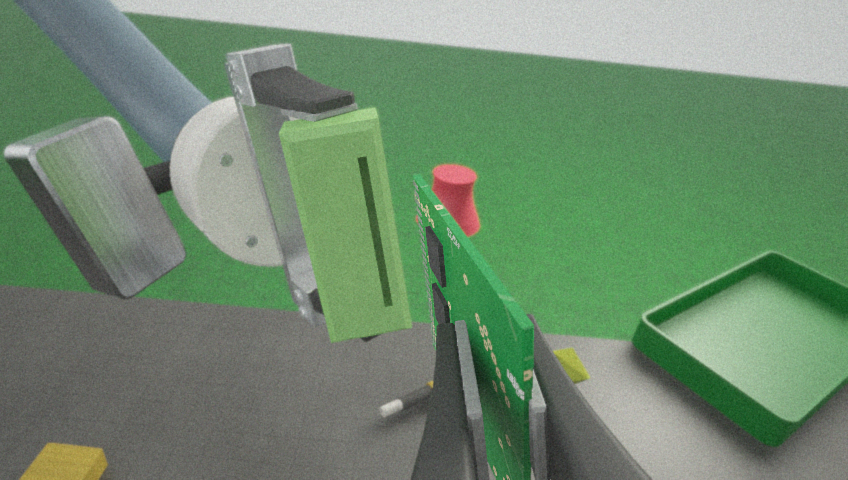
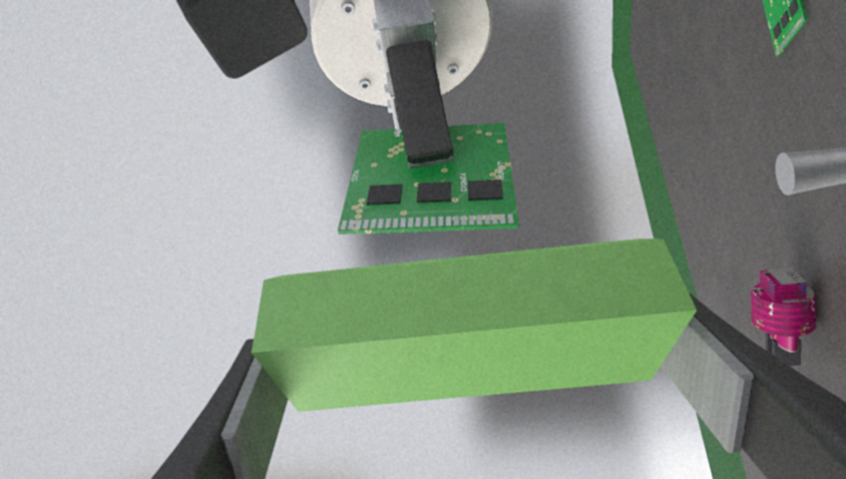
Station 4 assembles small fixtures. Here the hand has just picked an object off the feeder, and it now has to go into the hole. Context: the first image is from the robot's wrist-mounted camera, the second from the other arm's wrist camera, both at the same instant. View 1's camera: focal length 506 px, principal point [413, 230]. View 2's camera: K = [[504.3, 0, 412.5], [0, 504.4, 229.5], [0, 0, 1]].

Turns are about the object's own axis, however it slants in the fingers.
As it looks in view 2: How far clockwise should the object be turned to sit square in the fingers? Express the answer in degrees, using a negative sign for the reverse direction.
+1.4
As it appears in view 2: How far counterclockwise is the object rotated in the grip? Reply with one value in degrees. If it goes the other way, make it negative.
+1.4
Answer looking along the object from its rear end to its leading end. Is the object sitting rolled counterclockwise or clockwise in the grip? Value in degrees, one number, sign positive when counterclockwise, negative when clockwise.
-1.4
